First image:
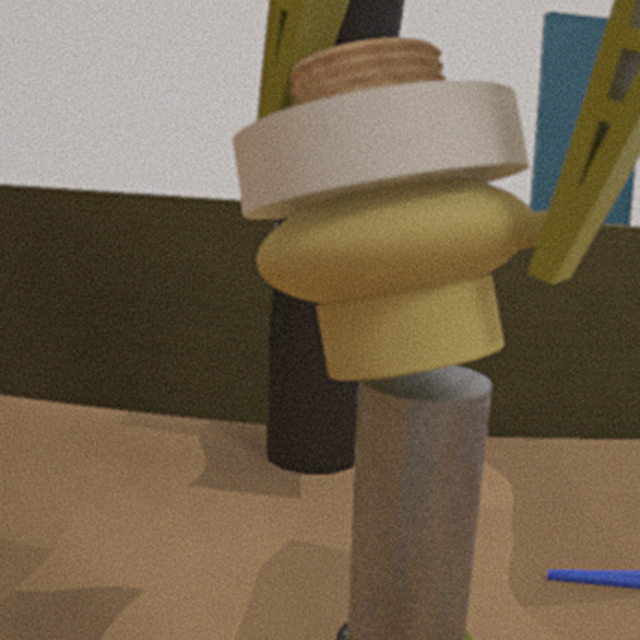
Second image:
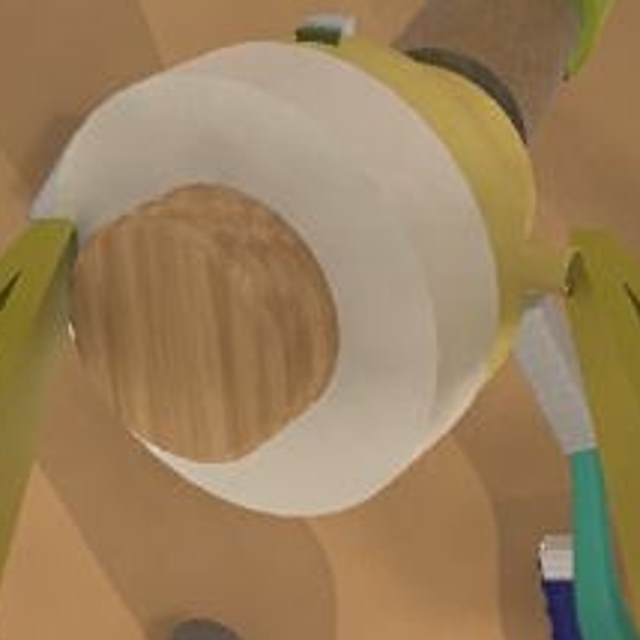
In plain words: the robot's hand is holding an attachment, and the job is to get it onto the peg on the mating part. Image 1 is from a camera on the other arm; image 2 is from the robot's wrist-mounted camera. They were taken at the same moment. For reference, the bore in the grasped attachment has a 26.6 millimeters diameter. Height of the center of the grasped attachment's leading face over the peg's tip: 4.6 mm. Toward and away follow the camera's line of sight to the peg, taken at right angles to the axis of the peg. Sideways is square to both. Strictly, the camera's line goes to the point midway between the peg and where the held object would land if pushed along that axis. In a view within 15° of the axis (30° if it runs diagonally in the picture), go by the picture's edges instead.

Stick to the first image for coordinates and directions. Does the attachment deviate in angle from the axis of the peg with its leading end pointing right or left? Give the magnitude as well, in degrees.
Right, 14 degrees

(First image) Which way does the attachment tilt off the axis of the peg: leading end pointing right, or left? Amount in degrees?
Right, 14 degrees

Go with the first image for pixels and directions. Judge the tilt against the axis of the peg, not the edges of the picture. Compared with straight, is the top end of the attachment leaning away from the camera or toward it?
Away

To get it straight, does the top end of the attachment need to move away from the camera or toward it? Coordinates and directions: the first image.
Toward

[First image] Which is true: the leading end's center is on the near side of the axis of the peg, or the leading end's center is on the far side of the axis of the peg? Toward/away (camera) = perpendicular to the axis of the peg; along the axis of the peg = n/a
Near side

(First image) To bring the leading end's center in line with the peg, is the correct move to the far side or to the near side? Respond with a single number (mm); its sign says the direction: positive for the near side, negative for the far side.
-3.9
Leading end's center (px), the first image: x=416, y=360
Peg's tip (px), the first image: x=425, y=379
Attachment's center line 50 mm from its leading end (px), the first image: x=369, y=89
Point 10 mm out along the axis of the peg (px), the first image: x=429, y=327
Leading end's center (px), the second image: x=426, y=181
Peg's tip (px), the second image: x=433, y=138
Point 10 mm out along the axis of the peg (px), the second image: x=416, y=165
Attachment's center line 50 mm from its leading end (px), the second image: x=198, y=327
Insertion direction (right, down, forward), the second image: [0.28, -0.47, 0.84]
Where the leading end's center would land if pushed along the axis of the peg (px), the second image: x=433, y=169
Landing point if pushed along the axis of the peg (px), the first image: x=414, y=385
